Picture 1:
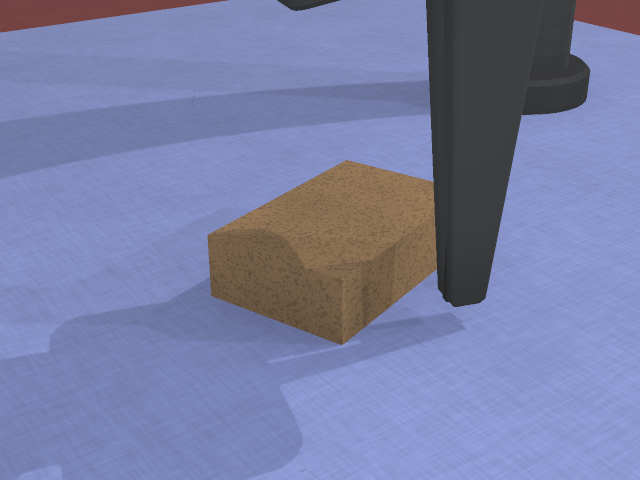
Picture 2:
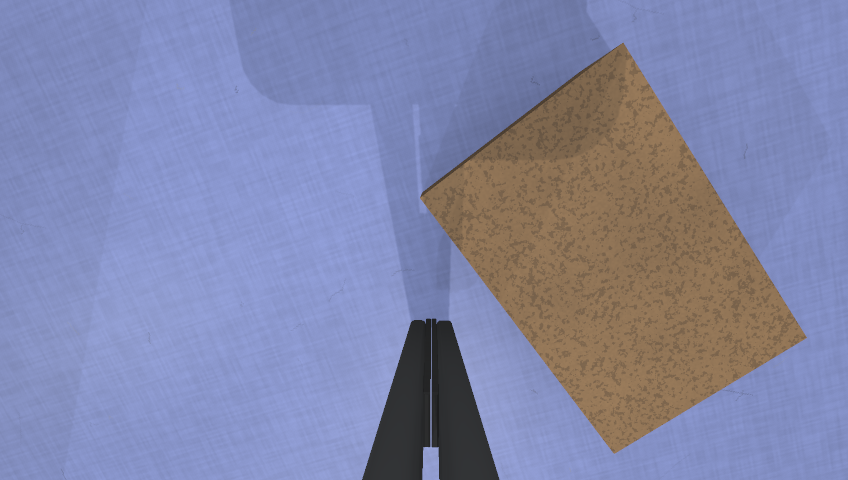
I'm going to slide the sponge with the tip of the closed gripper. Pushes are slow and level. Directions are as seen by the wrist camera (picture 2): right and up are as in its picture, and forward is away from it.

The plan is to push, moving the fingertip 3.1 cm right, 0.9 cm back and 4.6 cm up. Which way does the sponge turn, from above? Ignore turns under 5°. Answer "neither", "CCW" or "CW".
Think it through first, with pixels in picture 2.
The push goes from (431, 337) to (535, 192).
In picture 2, it goes mostly up.
The center of mass is at (596, 258). Projected to the push's height, it's at (591, 255).
The push's line passes left of the center of mass.
Pushing up, left of the center of mass, turns it clockwise.
Answer: CW
